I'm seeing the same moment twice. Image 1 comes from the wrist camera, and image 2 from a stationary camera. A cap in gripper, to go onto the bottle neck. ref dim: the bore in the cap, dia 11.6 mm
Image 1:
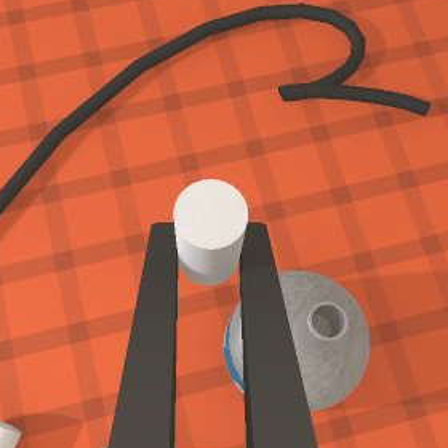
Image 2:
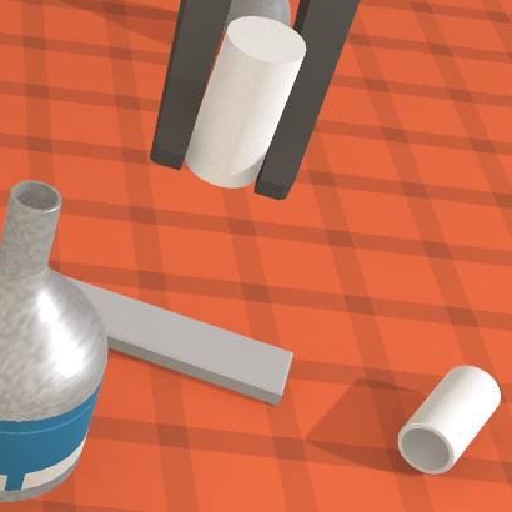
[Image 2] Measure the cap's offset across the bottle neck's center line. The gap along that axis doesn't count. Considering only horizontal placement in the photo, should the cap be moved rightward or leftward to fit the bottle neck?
It should be moved leftward.

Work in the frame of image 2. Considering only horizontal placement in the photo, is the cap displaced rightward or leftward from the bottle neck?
It's displaced rightward.
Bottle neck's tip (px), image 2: (36, 195)

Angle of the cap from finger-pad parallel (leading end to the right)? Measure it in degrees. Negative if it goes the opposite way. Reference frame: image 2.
0
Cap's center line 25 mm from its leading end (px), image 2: (260, 55)
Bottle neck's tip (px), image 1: (328, 320)
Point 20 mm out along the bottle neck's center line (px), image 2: (54, 116)
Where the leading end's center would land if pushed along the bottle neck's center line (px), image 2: (187, 270)
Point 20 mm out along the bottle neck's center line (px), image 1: (347, 308)
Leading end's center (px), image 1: (208, 256)

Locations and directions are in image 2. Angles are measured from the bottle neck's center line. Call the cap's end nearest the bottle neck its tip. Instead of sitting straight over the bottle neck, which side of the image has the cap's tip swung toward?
Left

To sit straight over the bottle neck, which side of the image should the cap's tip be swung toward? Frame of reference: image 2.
Right
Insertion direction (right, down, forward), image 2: [-0.12, 0.76, 0.63]
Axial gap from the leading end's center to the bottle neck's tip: 26.3 mm
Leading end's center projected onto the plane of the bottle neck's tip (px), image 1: (203, 280)
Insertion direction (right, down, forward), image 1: [-0.02, 0.30, 0.95]
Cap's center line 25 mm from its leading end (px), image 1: (210, 219)

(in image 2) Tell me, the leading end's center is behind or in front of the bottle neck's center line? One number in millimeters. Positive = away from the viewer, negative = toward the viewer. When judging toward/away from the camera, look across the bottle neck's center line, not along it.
-11.6

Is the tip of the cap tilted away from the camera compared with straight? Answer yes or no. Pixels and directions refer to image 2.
yes

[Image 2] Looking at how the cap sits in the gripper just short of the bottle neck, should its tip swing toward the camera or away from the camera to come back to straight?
Its tip should swing 2° toward the camera.
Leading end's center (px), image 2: (220, 164)

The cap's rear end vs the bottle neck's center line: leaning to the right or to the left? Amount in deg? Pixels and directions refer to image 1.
Left, 2°
